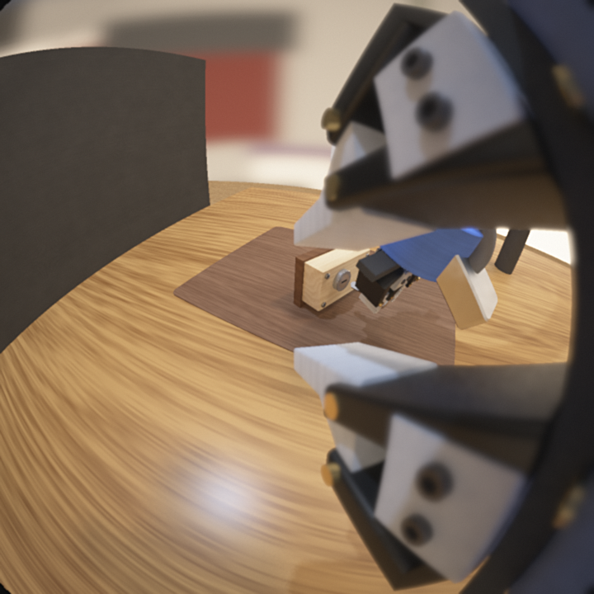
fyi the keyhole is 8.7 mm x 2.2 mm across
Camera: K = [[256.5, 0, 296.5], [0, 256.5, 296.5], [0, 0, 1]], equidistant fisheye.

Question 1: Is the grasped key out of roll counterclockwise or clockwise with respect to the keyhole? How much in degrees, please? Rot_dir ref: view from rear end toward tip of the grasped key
Unclear from this view: somewhere between 7° counterclockwise and 59° counterclockwise. I'd look again from closer, or from another side.
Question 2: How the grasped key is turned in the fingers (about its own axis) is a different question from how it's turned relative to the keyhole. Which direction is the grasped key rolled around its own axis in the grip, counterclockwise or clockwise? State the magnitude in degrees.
Hard to tell from this view: probably between 3° counterclockwise and 55° counterclockwise. A closer look or another angle would help.
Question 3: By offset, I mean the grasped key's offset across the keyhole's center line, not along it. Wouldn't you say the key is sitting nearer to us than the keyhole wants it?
No
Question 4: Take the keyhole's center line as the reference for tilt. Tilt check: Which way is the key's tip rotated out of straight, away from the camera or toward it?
The tip is rotated 6° away from the camera.
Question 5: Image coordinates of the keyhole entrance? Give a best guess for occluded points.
(344, 281)
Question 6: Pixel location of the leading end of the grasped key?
(351, 283)
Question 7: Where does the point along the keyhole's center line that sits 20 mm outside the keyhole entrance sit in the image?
(361, 290)
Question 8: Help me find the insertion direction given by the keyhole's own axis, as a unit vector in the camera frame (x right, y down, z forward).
[-0.68, -0.46, 0.57]
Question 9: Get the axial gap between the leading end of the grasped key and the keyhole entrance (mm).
6 mm
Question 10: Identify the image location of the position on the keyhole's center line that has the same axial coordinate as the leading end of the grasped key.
(349, 284)
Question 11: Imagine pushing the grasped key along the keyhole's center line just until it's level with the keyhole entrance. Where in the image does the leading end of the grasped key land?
(346, 280)
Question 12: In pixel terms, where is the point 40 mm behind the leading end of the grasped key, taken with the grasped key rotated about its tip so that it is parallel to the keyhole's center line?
(387, 303)
